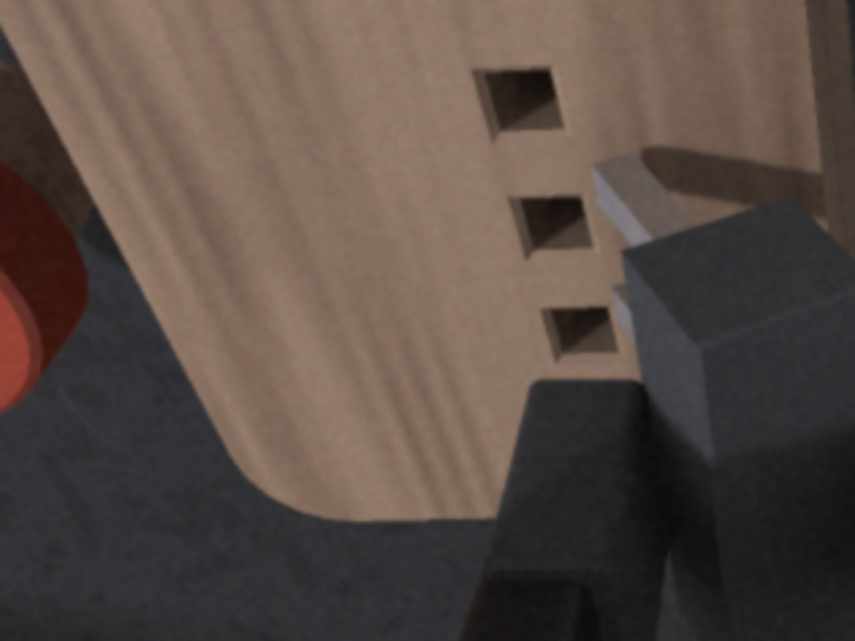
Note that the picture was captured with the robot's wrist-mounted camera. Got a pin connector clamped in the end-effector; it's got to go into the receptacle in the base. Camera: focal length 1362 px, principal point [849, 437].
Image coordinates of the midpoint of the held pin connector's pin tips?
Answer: [633, 296]

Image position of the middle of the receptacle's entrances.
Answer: [555, 228]

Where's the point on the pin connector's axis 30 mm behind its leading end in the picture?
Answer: [794, 508]

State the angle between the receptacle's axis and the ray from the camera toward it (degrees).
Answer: 37 deg

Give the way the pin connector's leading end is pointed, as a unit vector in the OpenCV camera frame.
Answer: [-0.49, -0.58, 0.65]

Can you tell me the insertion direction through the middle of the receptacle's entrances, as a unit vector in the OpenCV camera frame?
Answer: [0.03, -0.69, 0.72]

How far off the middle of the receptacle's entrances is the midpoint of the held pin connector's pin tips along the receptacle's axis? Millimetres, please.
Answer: 3 mm

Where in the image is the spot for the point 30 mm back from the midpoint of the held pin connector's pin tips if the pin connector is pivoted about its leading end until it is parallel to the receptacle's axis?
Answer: [571, 555]

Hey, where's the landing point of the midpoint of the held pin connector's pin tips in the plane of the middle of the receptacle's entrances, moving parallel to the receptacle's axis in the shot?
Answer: [639, 273]

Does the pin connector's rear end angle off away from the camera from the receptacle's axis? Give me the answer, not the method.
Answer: no

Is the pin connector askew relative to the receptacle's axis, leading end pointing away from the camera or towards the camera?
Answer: away

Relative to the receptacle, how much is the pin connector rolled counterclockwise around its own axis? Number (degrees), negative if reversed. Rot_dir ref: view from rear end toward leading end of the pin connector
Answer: -3

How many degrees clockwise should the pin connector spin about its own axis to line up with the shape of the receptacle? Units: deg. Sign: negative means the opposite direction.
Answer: -3

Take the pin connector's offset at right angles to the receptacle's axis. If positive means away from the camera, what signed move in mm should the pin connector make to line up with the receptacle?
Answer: -2 mm

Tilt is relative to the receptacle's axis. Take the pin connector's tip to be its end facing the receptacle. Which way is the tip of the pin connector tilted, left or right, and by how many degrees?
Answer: Left, 29 degrees

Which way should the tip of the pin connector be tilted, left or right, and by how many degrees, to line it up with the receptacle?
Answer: Right, 29 degrees

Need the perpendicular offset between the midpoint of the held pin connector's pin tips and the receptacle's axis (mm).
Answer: 8 mm
